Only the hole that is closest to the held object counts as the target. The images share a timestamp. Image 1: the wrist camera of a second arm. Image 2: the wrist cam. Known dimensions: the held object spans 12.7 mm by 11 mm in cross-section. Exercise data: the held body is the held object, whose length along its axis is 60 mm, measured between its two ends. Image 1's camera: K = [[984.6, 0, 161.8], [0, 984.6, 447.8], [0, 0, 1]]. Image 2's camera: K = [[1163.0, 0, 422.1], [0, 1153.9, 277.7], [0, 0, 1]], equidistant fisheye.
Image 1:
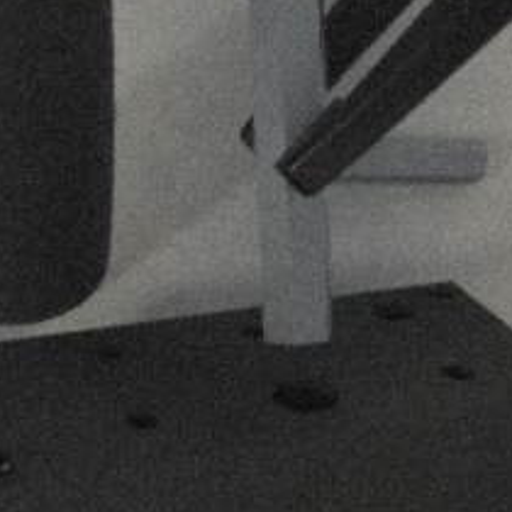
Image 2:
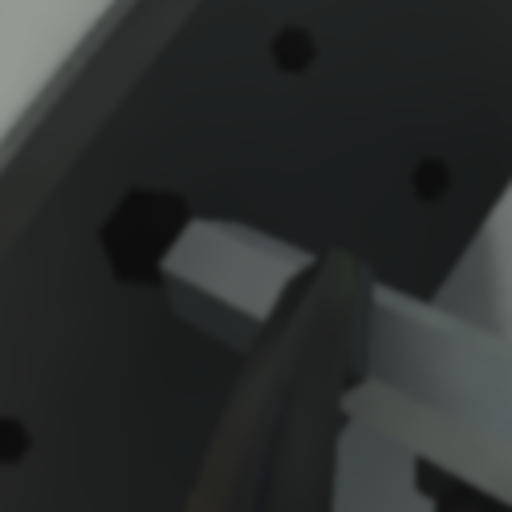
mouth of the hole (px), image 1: x=305, y=395
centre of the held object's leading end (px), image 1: x=298, y=336
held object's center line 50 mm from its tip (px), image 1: x=287, y=31
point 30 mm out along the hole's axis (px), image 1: x=315, y=234
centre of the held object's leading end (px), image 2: x=206, y=268
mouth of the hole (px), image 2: x=150, y=238
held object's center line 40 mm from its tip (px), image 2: x=450, y=390
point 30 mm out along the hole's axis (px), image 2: x=250, y=269
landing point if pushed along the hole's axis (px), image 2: x=178, y=259
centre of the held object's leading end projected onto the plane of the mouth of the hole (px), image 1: x=295, y=383
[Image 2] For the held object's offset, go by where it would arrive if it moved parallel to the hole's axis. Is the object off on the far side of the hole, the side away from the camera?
Yes
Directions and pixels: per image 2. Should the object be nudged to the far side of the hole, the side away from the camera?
No
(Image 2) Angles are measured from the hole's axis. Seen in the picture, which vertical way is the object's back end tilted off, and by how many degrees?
Down, 5°
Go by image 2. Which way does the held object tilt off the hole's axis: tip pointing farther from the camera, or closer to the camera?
closer
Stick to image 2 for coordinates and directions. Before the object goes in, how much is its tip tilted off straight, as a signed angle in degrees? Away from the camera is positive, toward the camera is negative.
-14°
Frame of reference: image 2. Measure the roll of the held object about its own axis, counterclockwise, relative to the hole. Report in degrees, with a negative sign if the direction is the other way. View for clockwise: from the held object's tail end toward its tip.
0
